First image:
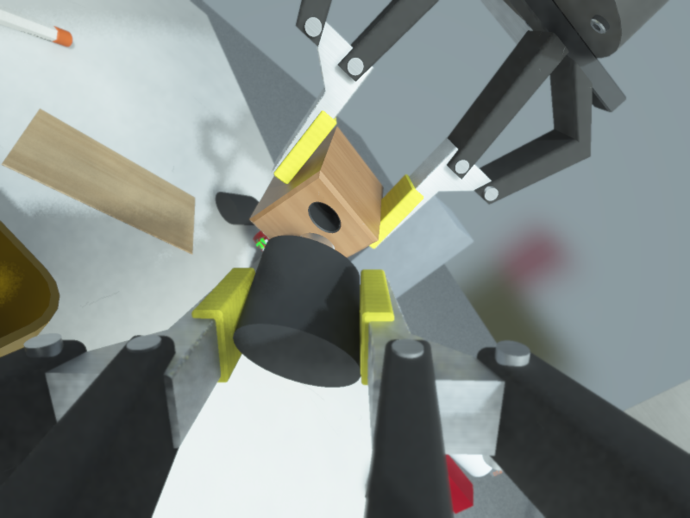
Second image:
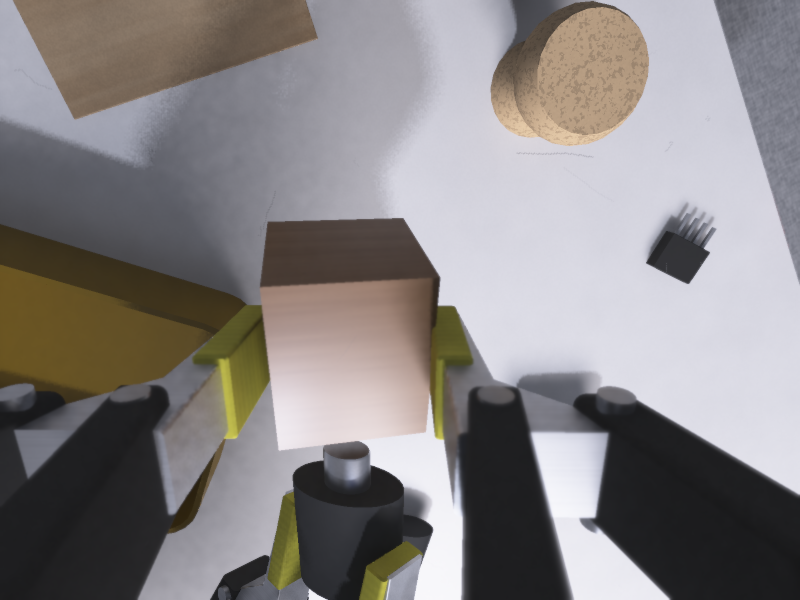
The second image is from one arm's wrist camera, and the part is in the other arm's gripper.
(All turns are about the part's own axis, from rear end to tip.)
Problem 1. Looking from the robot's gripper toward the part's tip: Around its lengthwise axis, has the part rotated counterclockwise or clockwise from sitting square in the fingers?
Clockwise
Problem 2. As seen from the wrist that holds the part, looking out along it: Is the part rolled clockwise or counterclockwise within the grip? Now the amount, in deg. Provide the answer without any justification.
28.3 degrees clockwise
